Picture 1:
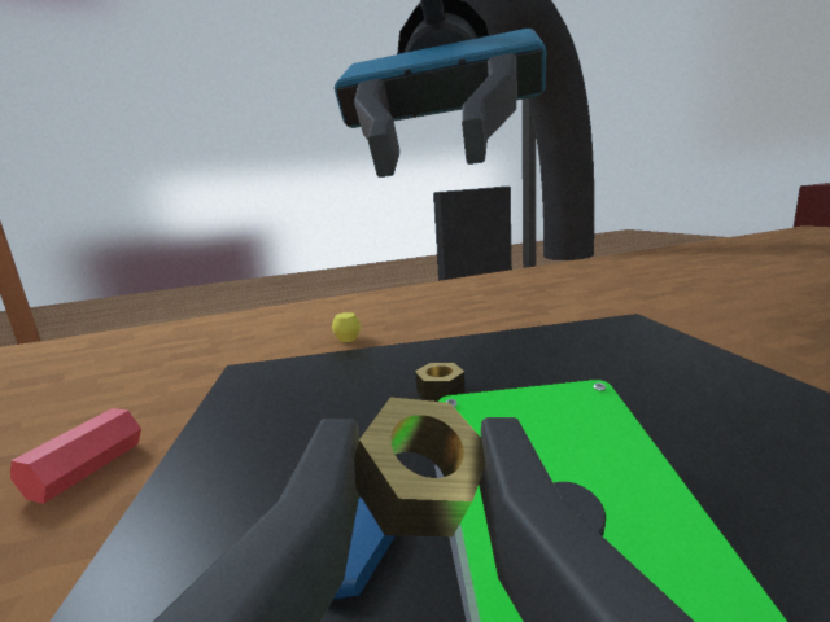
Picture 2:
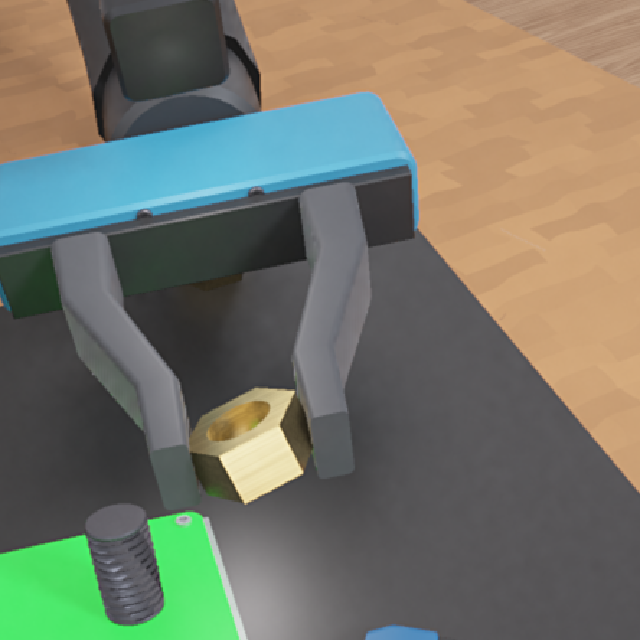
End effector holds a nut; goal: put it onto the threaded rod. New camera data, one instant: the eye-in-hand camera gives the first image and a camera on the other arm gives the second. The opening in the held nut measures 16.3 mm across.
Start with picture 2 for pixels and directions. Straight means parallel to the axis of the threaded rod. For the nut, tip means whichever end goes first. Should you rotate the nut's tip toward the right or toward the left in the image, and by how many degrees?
Toward the left, 17.0°

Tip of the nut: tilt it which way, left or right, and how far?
17.0° to the left

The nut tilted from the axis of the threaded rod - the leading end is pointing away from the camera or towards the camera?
Towards

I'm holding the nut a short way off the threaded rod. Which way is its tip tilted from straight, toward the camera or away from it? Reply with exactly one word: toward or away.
toward

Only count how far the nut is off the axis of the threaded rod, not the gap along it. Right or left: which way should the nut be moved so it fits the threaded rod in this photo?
left

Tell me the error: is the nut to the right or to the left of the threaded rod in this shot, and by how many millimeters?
To the right, 37.0 millimeters

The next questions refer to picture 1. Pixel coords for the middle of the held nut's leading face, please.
(412, 481)

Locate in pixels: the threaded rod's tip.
(571, 507)

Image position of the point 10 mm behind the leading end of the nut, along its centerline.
(423, 454)

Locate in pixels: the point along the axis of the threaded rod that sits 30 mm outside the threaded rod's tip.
(591, 414)

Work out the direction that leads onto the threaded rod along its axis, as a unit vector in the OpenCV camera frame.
[0.05, 0.86, 0.51]

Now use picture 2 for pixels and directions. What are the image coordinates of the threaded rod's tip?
(115, 520)

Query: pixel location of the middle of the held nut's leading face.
(263, 467)

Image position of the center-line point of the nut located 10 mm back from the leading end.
(245, 433)

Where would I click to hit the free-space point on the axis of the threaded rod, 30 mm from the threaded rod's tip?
(89, 410)

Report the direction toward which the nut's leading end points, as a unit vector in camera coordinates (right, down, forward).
[0.42, 0.81, 0.41]

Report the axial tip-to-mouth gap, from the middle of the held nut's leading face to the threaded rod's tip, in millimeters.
8.8

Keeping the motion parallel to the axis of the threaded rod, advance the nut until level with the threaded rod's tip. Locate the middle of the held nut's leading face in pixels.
(267, 498)

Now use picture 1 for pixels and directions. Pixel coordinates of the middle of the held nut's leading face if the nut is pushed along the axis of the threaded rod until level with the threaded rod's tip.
(414, 505)
